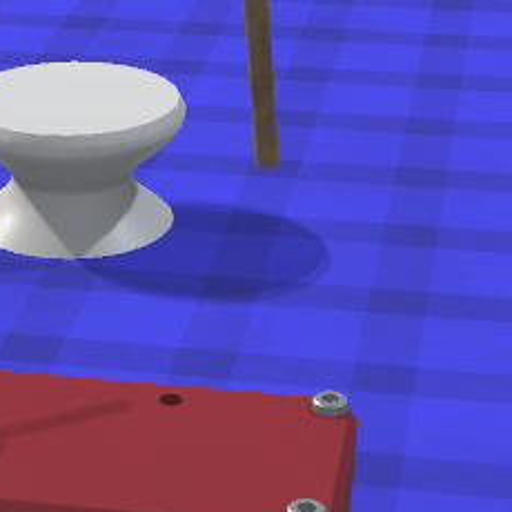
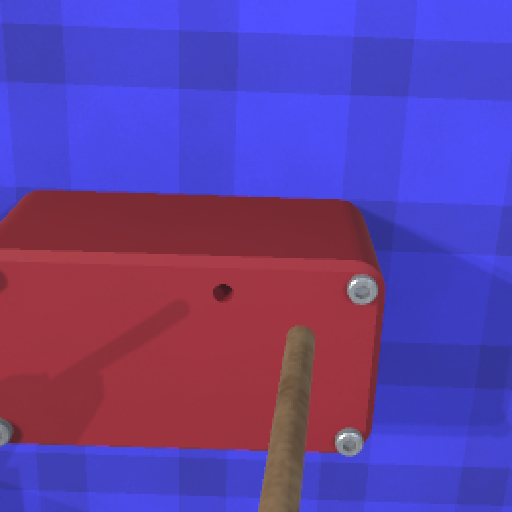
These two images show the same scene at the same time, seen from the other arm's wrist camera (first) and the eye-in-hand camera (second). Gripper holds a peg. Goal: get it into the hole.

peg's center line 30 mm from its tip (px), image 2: (280, 499)

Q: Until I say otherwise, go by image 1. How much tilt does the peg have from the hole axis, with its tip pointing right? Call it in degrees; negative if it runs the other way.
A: 7

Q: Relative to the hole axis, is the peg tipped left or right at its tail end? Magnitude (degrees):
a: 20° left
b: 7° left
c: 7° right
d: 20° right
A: b
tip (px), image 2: (300, 338)
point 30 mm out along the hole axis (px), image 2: (211, 383)

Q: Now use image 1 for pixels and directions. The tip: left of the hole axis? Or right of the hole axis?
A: right

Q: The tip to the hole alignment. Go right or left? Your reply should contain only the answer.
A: left
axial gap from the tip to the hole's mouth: 40.6 mm
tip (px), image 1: (267, 163)
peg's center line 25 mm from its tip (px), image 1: (257, 23)

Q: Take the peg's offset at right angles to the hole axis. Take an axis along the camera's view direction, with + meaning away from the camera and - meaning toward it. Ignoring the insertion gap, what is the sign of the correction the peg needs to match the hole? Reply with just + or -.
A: -
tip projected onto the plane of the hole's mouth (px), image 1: (257, 366)
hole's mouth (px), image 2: (223, 293)
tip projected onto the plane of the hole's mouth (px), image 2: (292, 223)
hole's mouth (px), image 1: (170, 399)
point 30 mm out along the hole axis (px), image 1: (173, 249)
